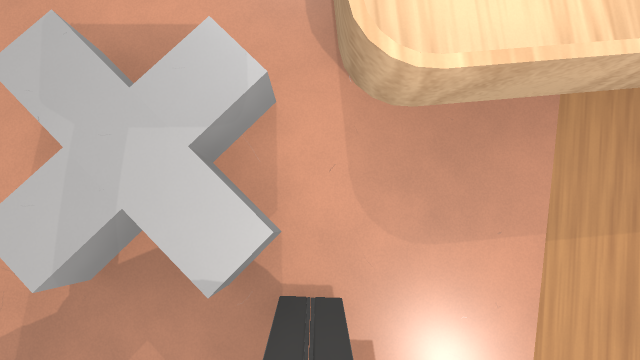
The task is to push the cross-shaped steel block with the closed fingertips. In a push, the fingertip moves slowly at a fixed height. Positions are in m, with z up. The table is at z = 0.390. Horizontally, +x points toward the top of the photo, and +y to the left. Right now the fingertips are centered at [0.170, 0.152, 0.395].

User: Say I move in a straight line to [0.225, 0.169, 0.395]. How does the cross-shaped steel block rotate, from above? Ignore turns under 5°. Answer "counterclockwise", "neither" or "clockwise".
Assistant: counterclockwise
